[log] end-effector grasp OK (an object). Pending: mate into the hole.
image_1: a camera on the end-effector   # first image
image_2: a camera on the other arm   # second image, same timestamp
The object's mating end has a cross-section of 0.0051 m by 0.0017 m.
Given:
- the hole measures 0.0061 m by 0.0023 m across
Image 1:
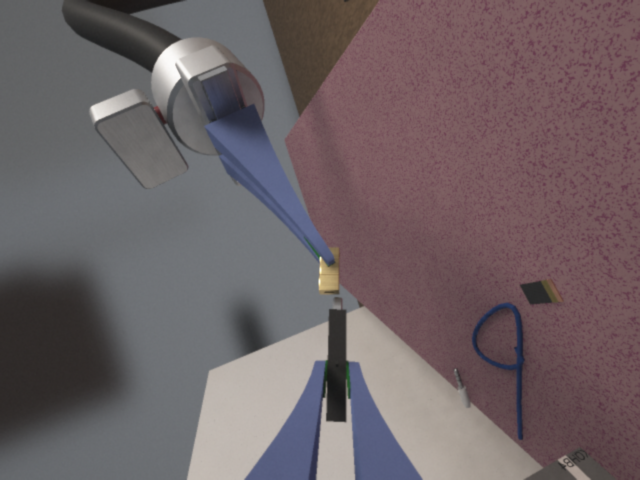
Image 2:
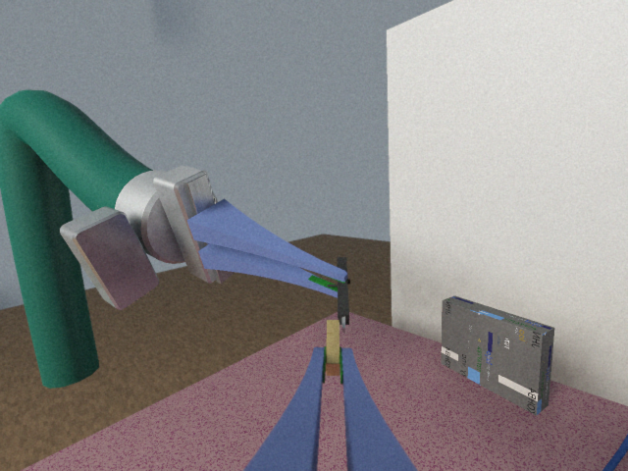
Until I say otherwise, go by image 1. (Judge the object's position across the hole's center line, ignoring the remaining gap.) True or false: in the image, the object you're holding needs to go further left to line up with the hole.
True
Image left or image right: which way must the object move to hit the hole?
Image left
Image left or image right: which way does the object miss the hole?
Image right
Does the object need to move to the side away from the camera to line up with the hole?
No
